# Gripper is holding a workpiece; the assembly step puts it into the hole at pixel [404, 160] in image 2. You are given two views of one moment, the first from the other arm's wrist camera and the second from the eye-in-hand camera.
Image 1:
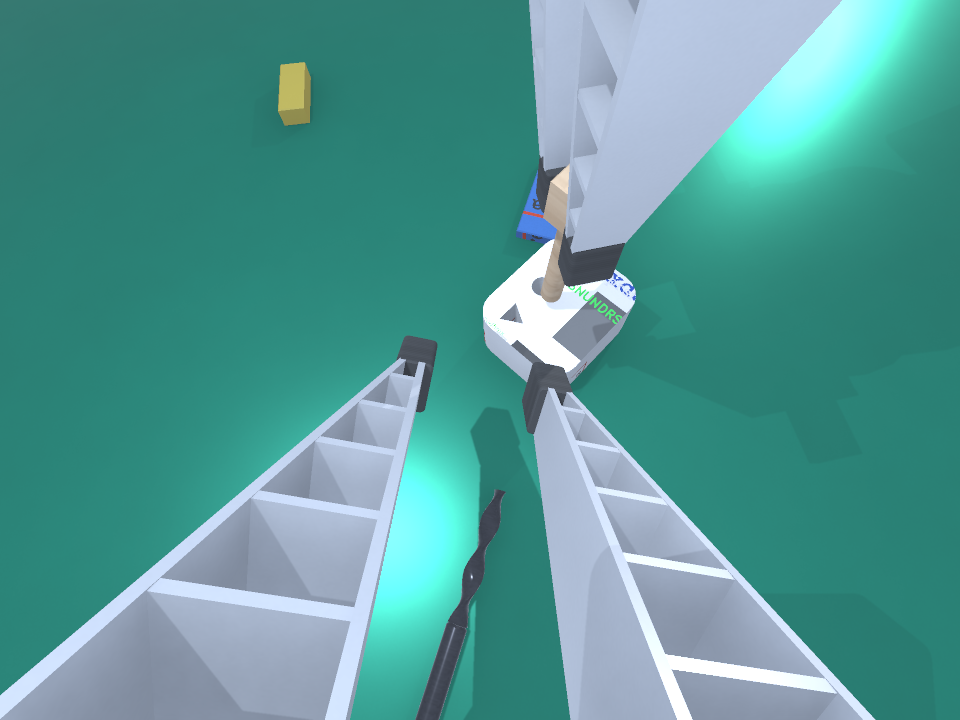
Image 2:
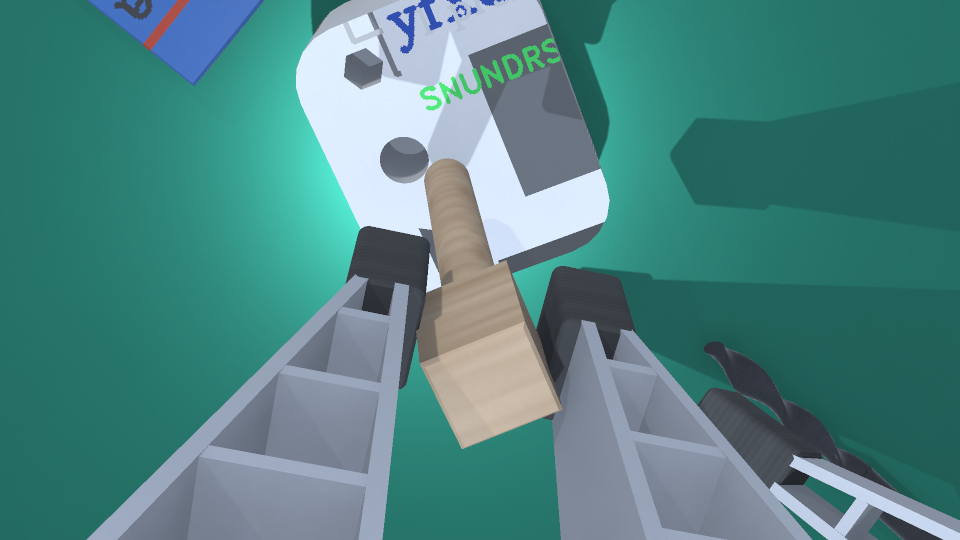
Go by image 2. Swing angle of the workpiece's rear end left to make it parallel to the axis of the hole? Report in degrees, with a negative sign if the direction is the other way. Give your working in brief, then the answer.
Tip at (446, 178)
50 mm back along its center line: (471, 291)
If it were straight, that would be at (439, 289)
The difference has a component of 32.4 px right
At about 6.58 px/mm, that's 32.4 / 6.58 = 4.9 mm
Its rear end leans asin(4.9 / 50) = 6° that way, so its tip points left
Answer: 6

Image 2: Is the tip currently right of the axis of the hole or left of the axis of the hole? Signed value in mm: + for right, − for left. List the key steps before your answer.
Tip at (446, 178), hole at (404, 160)
Gap along the axis ≈ 7.5 mm
Pushed straight in, it lands at (447, 165)
Its miss has a component of 43.4 px right
Scale that way ≈ 5.02 px/mm
Offset = 43.4 / 5.02 = 8.6 mm
Answer: 8.6
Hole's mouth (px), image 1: (542, 286)
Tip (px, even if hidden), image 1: (550, 294)
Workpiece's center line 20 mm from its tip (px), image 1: (557, 273)
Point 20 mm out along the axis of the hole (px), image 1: (546, 261)
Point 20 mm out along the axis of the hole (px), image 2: (398, 195)
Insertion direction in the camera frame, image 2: [-0.01, -0.41, 0.91]
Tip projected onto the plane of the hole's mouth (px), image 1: (548, 302)
